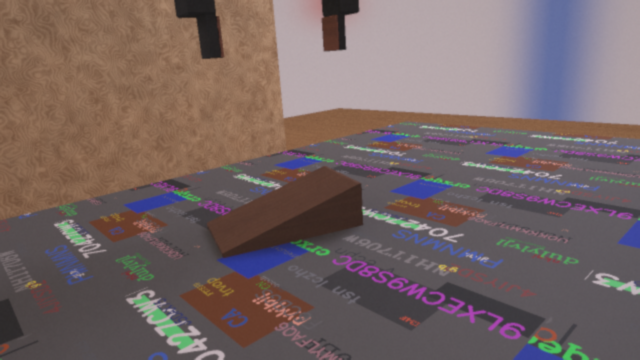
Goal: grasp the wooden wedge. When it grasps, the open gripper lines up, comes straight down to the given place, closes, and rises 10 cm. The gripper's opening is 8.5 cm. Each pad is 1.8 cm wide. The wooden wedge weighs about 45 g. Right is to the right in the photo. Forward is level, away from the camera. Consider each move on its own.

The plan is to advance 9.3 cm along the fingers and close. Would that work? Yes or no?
No

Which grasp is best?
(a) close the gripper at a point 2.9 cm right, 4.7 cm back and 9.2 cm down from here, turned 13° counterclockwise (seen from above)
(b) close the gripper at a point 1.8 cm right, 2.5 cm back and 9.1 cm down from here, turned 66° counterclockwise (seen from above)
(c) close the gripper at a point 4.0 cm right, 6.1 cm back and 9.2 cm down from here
(b)
